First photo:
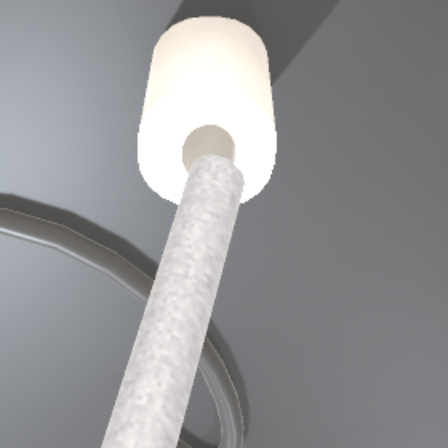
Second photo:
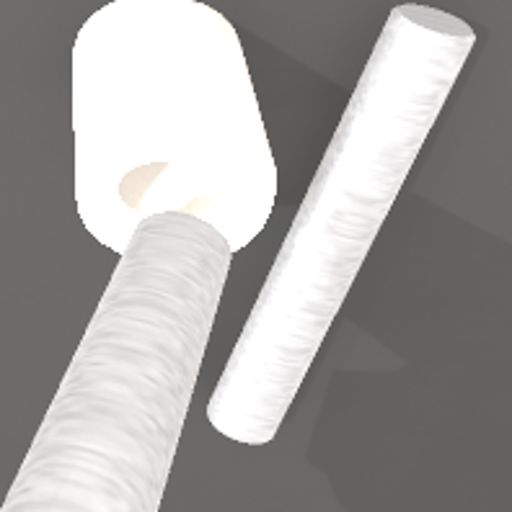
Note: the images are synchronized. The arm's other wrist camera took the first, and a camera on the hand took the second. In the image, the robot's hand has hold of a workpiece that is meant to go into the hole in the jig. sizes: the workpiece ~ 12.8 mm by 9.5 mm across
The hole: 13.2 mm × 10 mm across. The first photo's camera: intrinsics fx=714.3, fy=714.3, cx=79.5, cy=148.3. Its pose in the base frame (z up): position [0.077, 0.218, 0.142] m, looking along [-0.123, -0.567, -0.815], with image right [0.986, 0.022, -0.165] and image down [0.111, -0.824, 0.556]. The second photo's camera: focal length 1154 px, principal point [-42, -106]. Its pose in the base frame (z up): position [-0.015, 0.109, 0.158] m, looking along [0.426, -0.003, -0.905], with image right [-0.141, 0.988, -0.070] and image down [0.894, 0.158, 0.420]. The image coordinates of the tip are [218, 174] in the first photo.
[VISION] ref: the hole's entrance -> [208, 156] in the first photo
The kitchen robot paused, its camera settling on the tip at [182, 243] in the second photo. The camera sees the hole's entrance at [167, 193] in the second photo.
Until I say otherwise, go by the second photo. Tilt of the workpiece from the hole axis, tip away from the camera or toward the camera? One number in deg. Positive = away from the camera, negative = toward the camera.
+16
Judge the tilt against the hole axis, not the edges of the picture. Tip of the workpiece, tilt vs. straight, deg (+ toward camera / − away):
-16°
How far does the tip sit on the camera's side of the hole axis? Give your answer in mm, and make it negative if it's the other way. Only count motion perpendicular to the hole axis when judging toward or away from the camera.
-2.0
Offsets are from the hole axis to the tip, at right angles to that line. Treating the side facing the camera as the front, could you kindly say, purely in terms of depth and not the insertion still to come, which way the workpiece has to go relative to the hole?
Toward the front
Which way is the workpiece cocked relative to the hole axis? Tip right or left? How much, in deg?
14 deg right
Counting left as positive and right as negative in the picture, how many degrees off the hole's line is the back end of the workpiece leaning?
14°
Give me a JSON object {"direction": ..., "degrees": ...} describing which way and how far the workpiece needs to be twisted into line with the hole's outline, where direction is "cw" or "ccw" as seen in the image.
{"direction": "cw", "degrees": 4}
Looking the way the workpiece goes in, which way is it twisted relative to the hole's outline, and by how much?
Counterclockwise, 4°
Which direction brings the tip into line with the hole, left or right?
Left
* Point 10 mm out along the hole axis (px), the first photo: [207, 188]
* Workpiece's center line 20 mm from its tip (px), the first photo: [189, 272]
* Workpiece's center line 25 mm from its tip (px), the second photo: [142, 347]
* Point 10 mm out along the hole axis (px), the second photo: [174, 244]
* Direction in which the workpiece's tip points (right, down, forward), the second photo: [0.35, -0.18, 0.92]
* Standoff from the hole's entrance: 7.8 mm
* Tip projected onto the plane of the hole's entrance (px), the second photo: [176, 204]
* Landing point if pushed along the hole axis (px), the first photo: [218, 149]
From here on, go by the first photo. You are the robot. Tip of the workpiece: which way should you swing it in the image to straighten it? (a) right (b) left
b
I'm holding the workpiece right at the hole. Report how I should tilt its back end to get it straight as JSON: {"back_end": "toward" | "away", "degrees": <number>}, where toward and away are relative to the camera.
{"back_end": "toward", "degrees": 18}
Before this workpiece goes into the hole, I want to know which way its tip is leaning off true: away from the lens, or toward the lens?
Toward the lens
